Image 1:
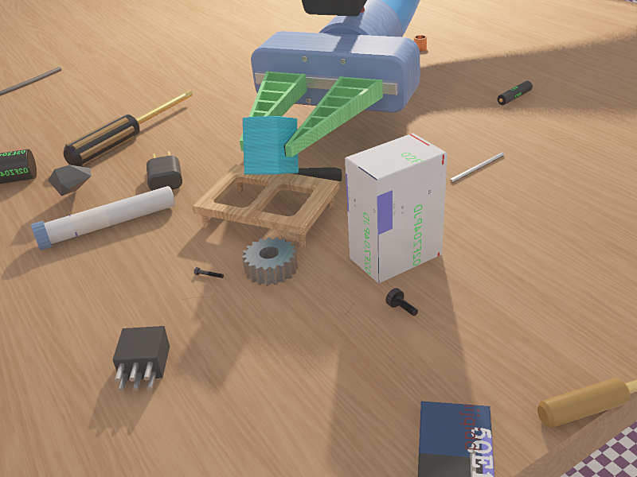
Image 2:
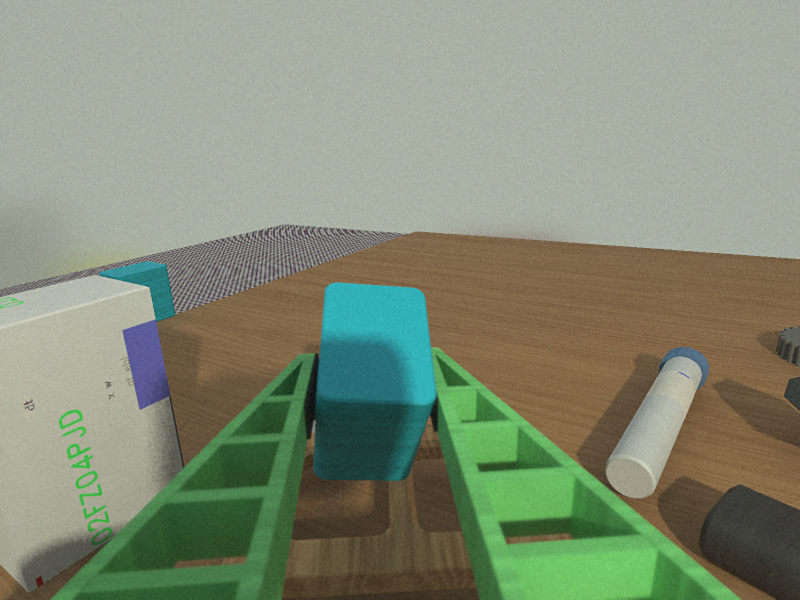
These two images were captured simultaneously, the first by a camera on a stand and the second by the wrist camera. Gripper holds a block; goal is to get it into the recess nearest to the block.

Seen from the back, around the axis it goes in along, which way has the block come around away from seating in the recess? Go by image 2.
Counterclockwise
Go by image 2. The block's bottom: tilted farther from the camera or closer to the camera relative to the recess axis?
farther
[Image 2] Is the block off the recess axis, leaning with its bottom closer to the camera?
no
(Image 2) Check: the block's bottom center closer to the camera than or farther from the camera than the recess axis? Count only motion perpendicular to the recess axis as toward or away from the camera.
farther
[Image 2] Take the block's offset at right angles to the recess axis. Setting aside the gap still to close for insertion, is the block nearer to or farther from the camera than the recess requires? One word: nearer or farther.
farther
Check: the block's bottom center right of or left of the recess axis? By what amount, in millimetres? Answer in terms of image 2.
8 mm right
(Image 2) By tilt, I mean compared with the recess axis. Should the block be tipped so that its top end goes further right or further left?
left
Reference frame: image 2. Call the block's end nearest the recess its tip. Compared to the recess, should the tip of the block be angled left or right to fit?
Right.
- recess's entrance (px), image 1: (285, 197)
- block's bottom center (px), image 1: (271, 173)
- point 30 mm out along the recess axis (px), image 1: (281, 162)
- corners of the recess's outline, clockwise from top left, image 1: (279, 181), (315, 187), (292, 215), (255, 208)
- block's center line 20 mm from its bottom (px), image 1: (271, 145)
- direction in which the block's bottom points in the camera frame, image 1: [0.02, 0.99, 0.12]
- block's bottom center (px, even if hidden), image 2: (362, 420)
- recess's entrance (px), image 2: (341, 485)
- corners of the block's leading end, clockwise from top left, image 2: (322, 369), (402, 373), (408, 480), (314, 478)
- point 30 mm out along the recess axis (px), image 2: (333, 399)
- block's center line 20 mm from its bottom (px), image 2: (368, 382)
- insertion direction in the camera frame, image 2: [0.04, 0.95, 0.30]
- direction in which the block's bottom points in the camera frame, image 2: [-0.14, 0.70, 0.70]
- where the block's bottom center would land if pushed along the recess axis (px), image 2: (366, 478)
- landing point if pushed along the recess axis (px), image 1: (274, 198)
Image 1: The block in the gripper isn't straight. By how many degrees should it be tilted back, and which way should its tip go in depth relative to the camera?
29°, tip away from the camera
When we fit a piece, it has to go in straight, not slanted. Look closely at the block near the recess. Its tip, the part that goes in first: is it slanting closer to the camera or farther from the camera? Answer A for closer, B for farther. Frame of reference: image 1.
A
